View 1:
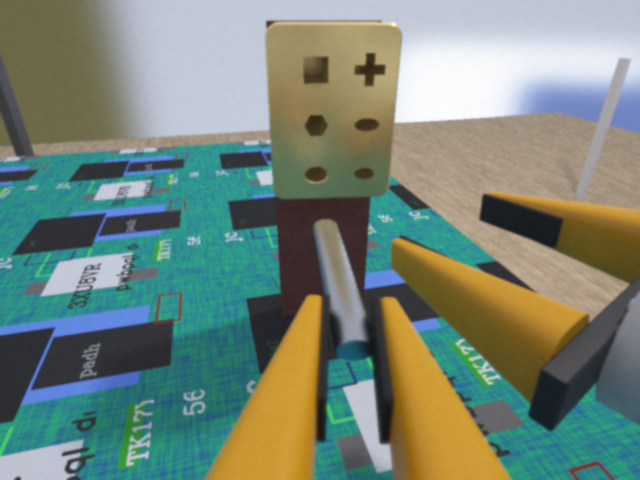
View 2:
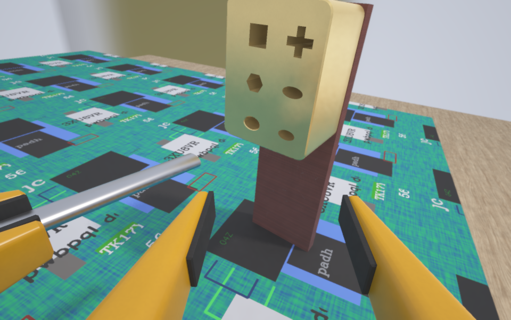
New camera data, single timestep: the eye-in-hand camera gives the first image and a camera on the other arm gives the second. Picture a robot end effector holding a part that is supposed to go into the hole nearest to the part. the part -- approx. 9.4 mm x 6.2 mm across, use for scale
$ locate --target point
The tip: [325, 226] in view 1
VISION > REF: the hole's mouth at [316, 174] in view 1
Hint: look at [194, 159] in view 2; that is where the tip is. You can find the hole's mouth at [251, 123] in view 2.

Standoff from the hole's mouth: 45 mm
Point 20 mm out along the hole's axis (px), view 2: [228, 133]
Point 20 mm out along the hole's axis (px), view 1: [319, 190]
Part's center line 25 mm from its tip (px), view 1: [332, 253]
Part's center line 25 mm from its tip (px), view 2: [147, 178]
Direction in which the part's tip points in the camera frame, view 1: [-0.07, -0.41, 0.91]
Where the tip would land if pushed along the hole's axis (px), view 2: [251, 131]
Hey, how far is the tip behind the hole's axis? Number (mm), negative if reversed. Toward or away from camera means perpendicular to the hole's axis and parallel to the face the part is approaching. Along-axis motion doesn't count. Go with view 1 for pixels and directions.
5
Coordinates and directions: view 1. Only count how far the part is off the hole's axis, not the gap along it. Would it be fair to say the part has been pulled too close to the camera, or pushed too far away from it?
pushed
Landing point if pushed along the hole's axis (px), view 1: [316, 185]
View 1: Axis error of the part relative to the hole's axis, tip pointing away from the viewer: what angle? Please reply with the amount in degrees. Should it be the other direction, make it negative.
5
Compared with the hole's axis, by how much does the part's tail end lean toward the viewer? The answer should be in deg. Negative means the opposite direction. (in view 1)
5
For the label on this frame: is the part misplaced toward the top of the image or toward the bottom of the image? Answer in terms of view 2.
Bottom
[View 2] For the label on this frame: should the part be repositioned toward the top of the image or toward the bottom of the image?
Top
